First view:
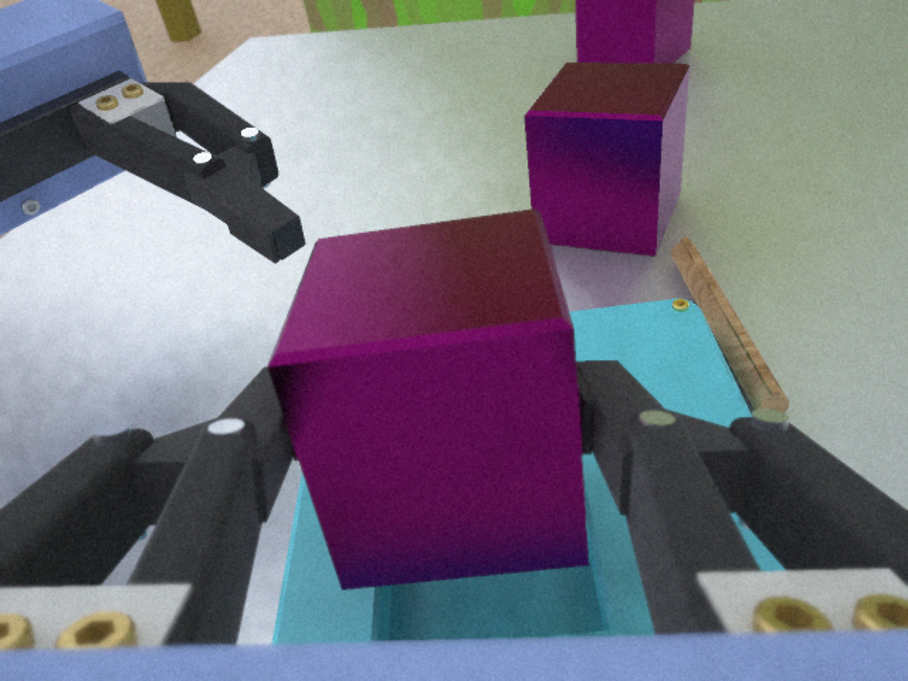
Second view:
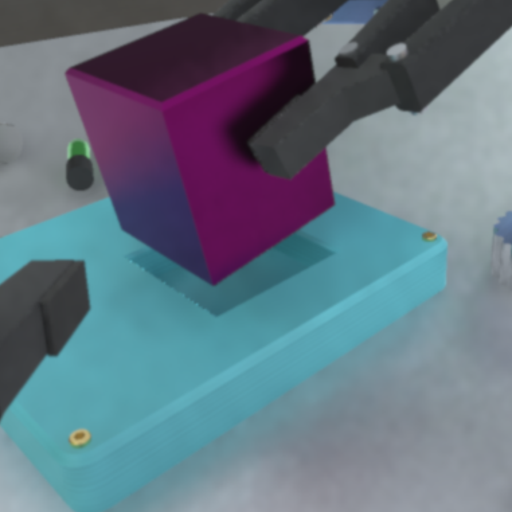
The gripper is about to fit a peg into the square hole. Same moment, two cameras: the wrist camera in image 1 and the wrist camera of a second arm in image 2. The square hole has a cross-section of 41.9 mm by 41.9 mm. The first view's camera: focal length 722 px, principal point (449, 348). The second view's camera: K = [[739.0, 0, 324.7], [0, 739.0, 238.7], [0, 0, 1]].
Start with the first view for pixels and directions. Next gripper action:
Tilt the peg's back end 8° to the near side, pivoting on its bottom. Move the peg 2.5 mm right and 2.2 mm to the near side. Then guide it straight in.
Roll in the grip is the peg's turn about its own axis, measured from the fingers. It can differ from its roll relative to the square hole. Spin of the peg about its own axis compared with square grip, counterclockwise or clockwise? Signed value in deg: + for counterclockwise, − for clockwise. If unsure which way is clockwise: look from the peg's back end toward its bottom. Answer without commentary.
-1
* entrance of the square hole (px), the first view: (484, 539)
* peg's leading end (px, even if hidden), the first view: (462, 495)
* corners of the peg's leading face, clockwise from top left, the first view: (371, 441), (552, 421), (581, 565), (351, 588)
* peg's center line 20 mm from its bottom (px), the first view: (447, 413)
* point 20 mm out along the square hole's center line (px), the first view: (472, 474)
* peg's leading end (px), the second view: (228, 221)
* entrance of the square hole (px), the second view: (231, 253)
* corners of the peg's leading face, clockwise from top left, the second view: (128, 232), (238, 169), (329, 209), (215, 285)
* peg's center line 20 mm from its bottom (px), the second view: (211, 156)
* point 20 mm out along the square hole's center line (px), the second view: (224, 189)
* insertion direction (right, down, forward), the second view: [0.04, 0.87, 0.49]
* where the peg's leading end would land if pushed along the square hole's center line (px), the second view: (232, 259)
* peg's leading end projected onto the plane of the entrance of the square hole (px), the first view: (470, 532)
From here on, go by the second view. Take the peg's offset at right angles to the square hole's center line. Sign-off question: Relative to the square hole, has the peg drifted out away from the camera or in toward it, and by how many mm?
In toward the camera, 3.3 mm
